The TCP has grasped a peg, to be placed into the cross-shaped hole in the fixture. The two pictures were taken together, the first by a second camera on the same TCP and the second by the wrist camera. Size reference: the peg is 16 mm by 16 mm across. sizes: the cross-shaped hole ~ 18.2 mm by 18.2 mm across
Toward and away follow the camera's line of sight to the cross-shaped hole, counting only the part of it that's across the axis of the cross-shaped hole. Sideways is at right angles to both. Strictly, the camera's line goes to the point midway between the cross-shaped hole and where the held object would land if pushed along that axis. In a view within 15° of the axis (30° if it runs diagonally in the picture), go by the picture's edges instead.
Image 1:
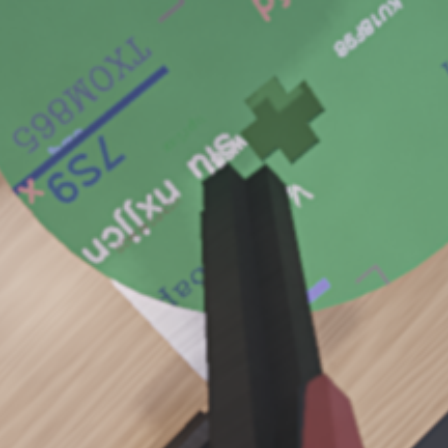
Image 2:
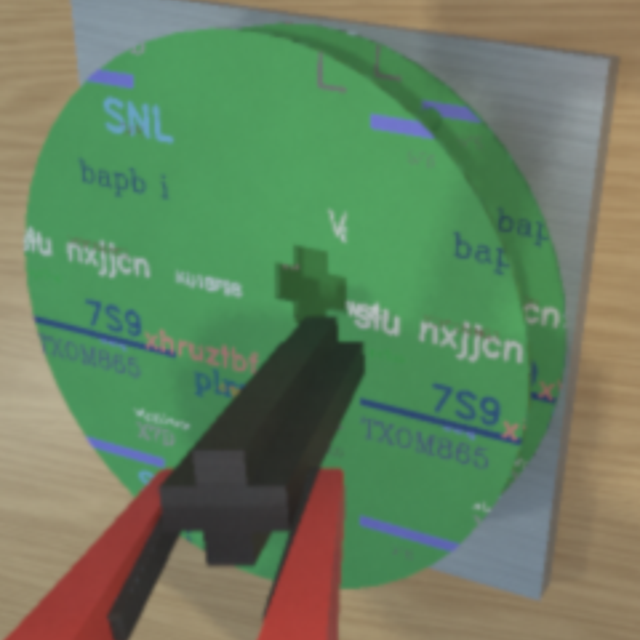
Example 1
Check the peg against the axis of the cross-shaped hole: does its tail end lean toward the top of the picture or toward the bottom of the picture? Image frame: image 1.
Down
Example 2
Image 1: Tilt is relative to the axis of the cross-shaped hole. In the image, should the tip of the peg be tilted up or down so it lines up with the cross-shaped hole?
down
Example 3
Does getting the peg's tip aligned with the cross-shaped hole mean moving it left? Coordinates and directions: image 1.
No
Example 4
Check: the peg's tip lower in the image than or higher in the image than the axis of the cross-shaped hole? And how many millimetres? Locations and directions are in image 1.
Lower, 8.6 mm
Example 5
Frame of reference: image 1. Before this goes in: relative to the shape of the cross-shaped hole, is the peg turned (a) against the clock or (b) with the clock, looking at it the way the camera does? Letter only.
a
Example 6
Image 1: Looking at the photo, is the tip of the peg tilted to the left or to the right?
To the right.
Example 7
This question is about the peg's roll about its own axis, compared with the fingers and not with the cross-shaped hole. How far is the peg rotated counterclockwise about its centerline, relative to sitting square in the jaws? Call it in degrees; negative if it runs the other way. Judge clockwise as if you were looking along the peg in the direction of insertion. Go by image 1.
0
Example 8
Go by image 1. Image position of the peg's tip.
(243, 198)
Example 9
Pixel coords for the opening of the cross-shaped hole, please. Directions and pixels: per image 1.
(283, 121)
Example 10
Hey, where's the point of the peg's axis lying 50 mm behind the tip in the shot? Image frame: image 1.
(266, 396)
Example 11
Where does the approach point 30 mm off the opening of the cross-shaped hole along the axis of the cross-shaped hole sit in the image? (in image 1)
(335, 150)
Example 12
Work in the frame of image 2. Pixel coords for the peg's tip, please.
(323, 356)
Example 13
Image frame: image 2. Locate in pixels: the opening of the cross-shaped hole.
(310, 288)
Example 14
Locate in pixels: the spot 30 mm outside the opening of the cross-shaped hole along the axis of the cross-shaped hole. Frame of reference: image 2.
(230, 329)
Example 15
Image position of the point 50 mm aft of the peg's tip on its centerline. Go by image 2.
(265, 446)
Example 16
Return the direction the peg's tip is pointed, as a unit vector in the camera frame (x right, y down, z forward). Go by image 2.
[0.00, -0.36, 0.93]
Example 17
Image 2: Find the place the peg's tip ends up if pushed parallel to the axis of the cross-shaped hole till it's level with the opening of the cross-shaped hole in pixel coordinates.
(385, 317)
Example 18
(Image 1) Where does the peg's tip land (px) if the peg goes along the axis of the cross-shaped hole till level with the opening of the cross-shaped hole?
(208, 166)
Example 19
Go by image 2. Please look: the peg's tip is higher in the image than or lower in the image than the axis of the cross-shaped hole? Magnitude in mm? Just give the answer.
Lower, 13.4 mm
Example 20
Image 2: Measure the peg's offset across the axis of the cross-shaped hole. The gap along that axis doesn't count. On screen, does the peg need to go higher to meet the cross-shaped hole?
Yes
